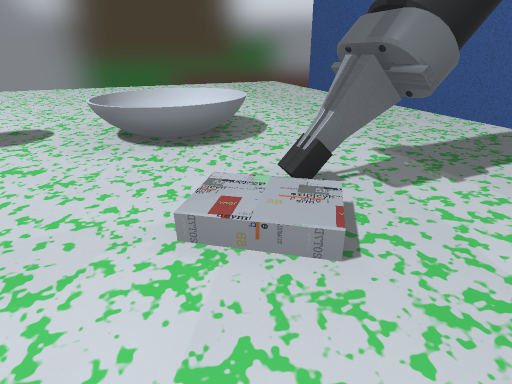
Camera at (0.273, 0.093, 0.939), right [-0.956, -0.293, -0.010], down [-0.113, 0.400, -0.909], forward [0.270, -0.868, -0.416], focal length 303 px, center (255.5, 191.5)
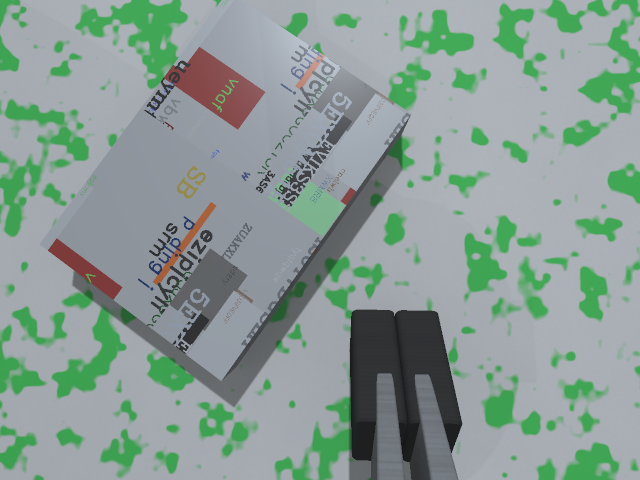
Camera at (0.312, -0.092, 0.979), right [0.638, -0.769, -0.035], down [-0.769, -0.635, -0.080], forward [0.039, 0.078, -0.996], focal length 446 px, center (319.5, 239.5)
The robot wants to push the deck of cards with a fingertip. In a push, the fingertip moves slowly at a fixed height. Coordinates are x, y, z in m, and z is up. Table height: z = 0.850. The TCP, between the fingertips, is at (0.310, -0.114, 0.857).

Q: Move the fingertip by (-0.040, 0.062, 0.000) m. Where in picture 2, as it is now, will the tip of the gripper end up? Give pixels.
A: (124, 297)

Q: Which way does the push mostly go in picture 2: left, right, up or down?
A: left

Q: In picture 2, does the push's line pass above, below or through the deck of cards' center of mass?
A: Below it

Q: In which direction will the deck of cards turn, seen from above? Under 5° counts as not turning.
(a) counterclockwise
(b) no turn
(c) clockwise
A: c

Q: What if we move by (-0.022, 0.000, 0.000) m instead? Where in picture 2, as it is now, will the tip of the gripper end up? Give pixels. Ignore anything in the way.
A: (338, 397)
